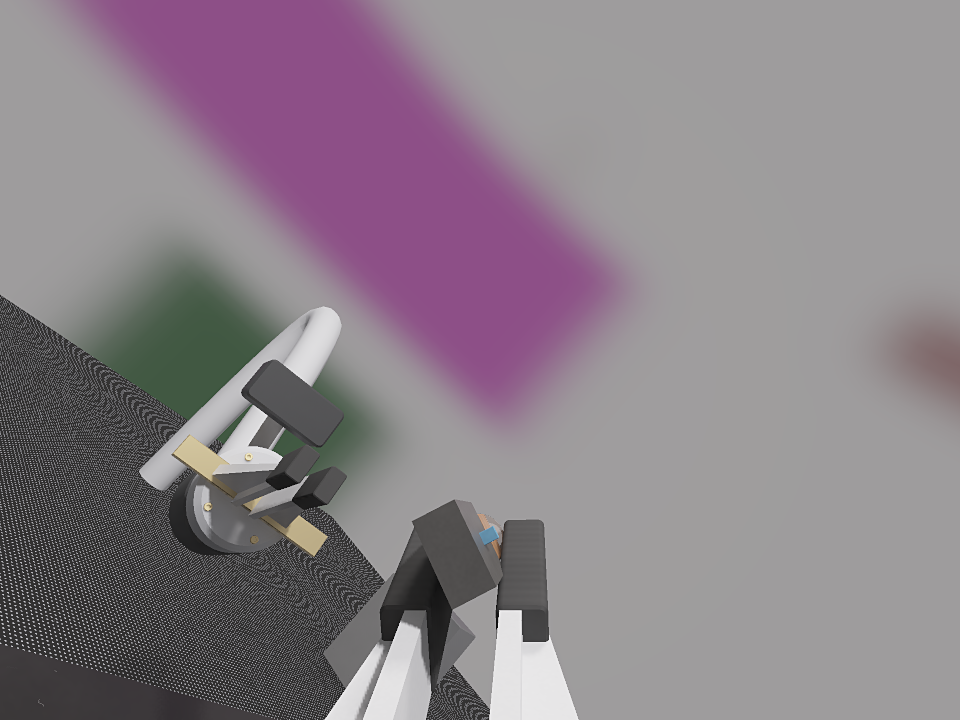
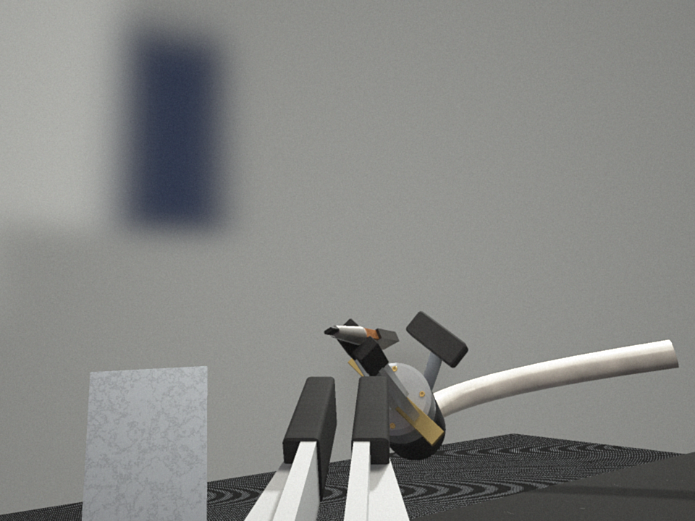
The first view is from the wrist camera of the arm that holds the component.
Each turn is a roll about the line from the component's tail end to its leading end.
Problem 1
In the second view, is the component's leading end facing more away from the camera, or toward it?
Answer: toward
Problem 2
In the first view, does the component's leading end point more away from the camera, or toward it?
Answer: away
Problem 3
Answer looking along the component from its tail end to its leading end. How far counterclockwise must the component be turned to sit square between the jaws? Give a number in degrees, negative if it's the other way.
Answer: -26.1
